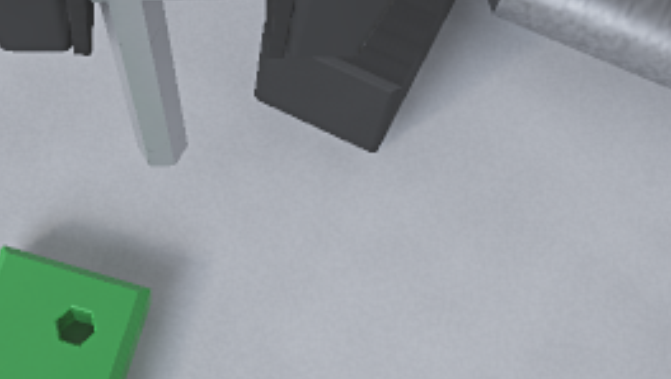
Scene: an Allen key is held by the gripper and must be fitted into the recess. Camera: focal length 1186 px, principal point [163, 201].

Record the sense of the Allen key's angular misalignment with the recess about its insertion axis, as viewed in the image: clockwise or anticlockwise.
anticlockwise
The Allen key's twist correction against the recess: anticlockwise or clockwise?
The twist correction is clockwise.
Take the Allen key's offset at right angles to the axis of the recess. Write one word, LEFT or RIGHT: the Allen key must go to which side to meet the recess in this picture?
LEFT
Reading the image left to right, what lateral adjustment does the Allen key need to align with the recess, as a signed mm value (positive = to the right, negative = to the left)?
-14 mm
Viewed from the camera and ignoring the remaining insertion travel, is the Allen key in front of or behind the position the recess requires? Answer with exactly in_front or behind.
behind
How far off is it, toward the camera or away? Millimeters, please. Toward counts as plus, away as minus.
-2 mm
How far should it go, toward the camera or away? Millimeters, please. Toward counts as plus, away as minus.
+2 mm
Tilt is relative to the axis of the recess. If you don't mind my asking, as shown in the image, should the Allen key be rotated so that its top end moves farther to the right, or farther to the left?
Its top end should move 5° farther to the right.
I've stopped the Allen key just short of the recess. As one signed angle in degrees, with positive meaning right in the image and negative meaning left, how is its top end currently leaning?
-5°
